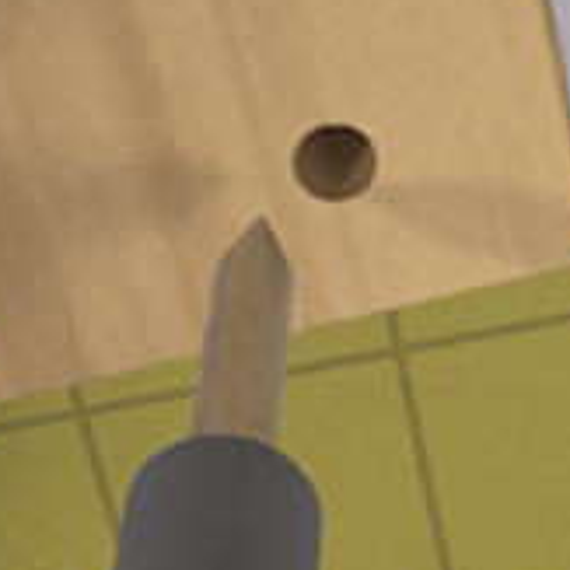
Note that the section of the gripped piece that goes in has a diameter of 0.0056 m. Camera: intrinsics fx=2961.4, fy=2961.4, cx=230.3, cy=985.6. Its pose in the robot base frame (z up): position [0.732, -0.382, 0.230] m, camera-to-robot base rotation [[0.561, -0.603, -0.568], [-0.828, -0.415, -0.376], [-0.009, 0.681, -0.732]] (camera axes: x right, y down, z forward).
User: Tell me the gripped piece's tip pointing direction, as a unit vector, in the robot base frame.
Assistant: [0.04, -0.05, -1.00]
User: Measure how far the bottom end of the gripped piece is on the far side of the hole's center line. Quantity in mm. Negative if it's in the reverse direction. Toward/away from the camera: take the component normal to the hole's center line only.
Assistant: 0.4
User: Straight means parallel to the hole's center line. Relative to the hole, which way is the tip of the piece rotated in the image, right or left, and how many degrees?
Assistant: Right, 3.5 degrees
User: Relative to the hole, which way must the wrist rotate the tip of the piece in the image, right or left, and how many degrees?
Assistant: Left, 3.5 degrees
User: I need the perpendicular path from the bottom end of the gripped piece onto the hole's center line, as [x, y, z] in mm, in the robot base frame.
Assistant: [3.4, -4.1, 0.0]
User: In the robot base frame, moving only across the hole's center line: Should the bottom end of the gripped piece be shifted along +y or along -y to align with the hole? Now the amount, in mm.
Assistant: 4.1 mm -y
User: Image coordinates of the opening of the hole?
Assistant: [335, 163]
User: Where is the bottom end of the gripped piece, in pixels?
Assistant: [261, 220]
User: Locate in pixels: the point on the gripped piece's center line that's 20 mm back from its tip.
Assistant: [242, 372]
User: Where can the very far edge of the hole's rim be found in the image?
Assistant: [335, 201]
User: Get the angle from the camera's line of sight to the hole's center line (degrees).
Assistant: 27.5
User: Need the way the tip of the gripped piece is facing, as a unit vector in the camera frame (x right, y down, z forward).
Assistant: [0.07, -0.68, 0.73]
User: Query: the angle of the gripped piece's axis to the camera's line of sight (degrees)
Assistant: 28.9
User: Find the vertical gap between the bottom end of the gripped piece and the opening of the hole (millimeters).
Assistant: 7.5
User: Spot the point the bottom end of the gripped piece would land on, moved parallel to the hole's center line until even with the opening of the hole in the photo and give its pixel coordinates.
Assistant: [261, 169]
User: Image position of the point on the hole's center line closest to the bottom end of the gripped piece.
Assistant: [336, 214]
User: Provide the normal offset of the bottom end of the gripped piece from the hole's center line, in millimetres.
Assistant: 5.3
